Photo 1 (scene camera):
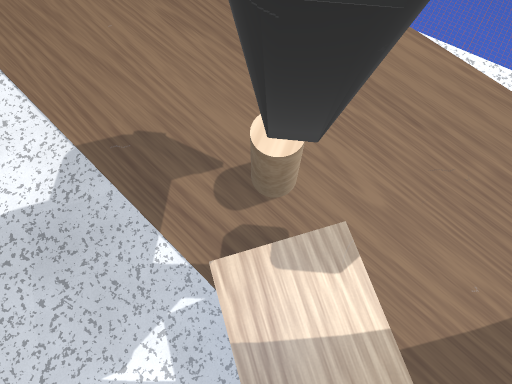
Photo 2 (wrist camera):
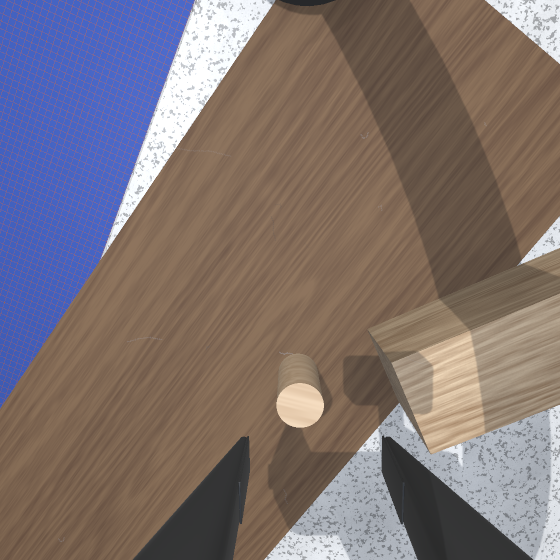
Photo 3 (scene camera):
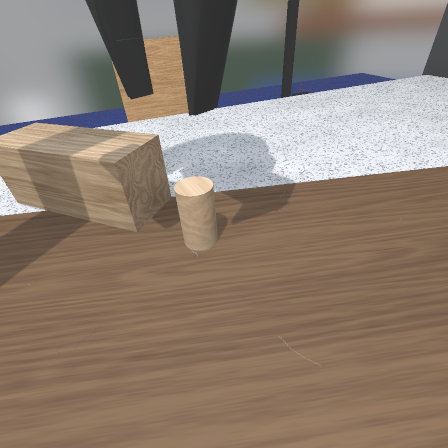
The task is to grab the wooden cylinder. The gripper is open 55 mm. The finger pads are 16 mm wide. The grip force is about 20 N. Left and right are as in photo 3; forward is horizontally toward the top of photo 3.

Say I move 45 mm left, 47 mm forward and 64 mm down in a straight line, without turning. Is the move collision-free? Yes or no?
No
